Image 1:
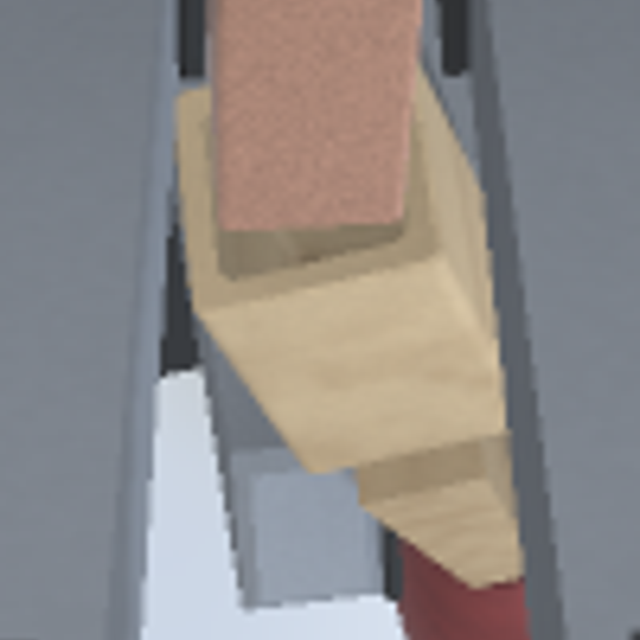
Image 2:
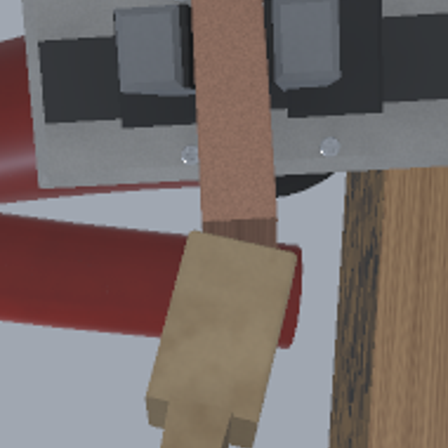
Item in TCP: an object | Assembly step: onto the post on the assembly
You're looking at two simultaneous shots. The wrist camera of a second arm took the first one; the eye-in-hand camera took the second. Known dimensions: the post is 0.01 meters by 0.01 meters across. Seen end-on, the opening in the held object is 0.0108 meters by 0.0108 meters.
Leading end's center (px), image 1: (302, 174)
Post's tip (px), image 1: (304, 143)
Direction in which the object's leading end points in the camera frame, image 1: [-0.26, -0.59, -0.76]
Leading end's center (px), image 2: (241, 262)
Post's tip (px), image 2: (239, 236)
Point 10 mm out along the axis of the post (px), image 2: (243, 305)
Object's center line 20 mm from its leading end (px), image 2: (206, 402)
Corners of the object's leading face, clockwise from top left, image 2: (189, 227), (298, 252), (289, 293), (189, 271)
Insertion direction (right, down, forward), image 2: [-0.04, -0.96, 0.29]
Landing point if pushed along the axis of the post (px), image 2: (240, 235)
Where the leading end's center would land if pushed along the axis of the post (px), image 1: (304, 141)
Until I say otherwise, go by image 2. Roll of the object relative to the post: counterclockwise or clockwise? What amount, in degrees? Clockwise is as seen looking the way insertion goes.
Clockwise, 2.8°
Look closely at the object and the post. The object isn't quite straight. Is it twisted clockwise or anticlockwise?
clockwise
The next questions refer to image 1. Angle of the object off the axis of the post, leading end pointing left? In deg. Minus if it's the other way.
16.1
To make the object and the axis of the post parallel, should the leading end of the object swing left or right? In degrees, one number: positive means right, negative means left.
16.1
